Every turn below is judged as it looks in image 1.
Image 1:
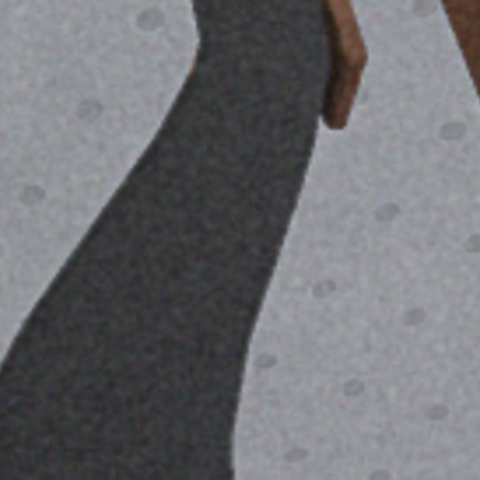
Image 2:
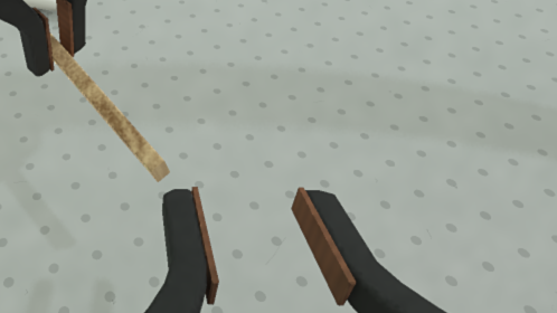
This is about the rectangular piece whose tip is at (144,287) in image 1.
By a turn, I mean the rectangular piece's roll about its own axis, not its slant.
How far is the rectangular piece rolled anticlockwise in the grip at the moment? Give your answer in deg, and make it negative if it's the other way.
-19
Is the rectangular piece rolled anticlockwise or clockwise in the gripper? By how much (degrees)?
19 degrees clockwise
